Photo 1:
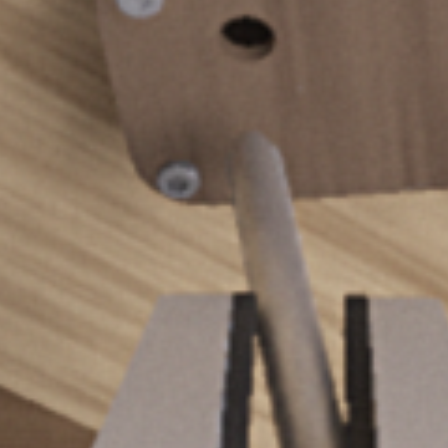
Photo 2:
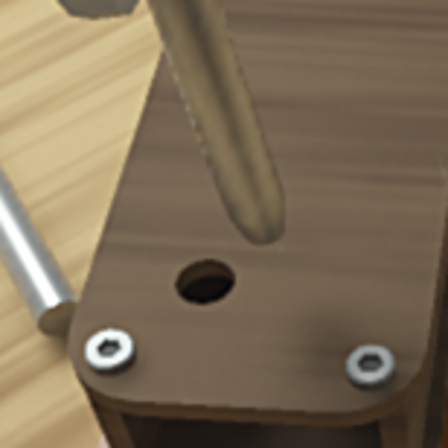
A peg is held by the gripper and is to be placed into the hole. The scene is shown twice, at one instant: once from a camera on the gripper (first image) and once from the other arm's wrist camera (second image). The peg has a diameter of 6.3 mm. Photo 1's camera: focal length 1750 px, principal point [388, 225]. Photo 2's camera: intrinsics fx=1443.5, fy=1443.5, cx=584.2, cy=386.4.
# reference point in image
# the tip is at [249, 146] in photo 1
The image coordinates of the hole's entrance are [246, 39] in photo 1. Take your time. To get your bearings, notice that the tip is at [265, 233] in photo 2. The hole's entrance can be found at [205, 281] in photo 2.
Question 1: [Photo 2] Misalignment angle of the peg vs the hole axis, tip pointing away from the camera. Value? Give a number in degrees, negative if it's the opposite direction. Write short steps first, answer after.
Tip at [265, 233]
20 mm back along its center line: [207, 70]
If it were straight, that would be at [234, 91]
The difference has a component of 30.0 px farther from the camera
At about 7.15 px/mm, that's 30.0 / 7.15 = 4.2 mm
Its rear end leans asin(4.2 / 20) = 12° that way, so its tip points closer to the camera
Answer: -12
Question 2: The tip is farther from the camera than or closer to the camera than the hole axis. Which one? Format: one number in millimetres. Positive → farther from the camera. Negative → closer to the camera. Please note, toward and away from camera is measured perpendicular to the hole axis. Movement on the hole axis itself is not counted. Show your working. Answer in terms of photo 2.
Photo 2: tip at [265, 233], hole at [205, 281]
Photo 1: tip at [249, 146], hole at [246, 39]
Let g be the gap along the axis, d the offset away from photo 2's camera, and s the offset to the right in photo 2
s ≈ 7.5 mm
In photo 2 it looks 3.4 mm out along the axis: 0.66 g + 0.75 d - 0.03 s = 3.4
In photo 1 it looks 12.1 mm out along the axis: 0.61 g - 0.42 d + 0.68 s = 12.1
Solving: g = 9.2 mm, d = -3.3 mm
Answer: -3.3
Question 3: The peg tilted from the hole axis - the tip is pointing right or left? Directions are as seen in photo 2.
right
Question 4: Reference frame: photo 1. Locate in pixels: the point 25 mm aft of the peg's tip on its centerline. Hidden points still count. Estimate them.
[275, 268]
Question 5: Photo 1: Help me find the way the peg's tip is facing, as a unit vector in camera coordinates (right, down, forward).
[-0.17, -0.54, 0.82]
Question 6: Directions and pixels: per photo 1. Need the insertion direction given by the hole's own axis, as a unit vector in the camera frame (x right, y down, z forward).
[-0.02, -0.69, 0.73]
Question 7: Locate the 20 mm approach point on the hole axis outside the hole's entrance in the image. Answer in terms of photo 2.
[168, 153]
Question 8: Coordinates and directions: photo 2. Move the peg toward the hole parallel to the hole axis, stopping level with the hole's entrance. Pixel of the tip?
[278, 289]
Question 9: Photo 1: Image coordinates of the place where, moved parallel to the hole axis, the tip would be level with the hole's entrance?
[252, 94]
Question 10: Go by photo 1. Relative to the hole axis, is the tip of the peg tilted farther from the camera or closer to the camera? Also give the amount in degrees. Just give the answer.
11° farther
